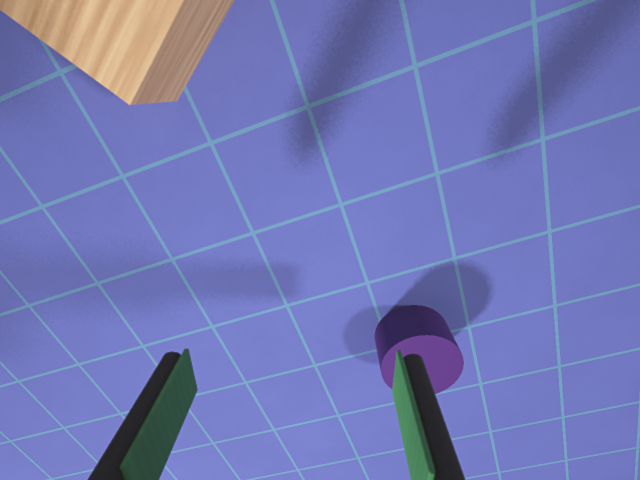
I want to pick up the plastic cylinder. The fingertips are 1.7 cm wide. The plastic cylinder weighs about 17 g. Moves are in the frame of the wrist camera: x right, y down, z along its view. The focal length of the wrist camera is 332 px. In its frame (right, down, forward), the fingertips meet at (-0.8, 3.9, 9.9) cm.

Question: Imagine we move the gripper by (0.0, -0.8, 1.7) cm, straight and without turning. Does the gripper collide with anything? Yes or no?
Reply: No

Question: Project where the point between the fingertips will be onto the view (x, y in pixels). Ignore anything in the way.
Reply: (298, 329)

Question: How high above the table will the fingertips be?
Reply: 3.2 cm

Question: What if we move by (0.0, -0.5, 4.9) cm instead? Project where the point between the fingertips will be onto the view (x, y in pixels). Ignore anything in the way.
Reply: (302, 315)

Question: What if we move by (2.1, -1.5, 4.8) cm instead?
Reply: (348, 294)

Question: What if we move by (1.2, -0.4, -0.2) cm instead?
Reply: (334, 360)
